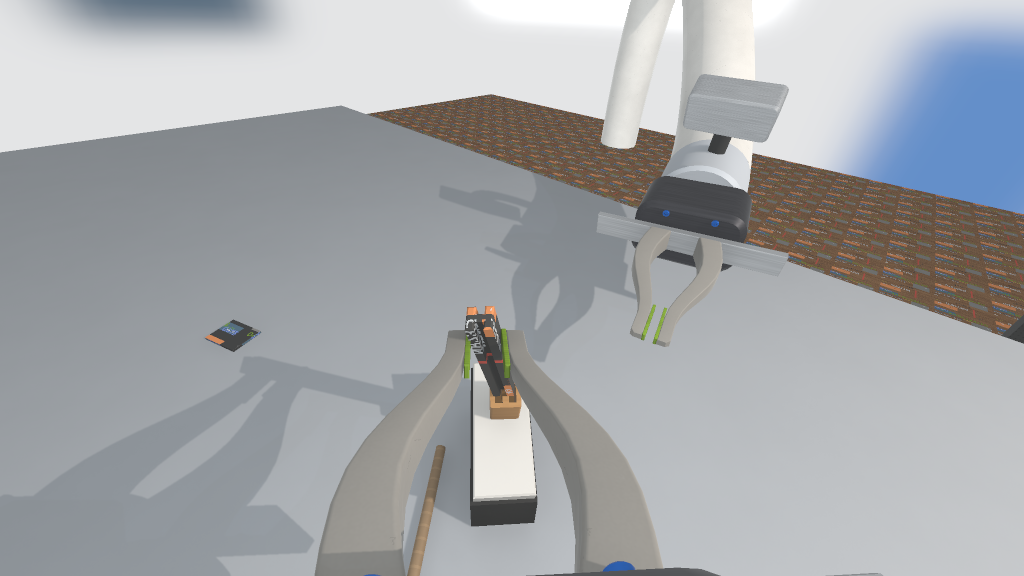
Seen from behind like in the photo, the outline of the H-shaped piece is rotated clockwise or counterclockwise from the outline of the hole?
clockwise
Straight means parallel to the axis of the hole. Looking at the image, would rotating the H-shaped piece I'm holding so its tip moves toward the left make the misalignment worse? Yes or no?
No
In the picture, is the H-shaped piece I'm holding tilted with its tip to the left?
No
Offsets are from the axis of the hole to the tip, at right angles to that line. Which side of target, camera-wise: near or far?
Far.
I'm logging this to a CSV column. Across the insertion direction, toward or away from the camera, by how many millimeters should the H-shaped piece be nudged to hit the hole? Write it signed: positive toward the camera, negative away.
2
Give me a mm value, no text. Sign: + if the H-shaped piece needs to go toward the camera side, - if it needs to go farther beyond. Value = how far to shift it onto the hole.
2
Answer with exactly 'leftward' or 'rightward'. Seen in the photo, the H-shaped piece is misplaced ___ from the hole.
leftward
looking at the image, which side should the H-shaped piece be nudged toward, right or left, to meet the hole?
right
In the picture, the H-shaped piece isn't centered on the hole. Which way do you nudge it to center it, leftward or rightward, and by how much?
Rightward, 1 mm
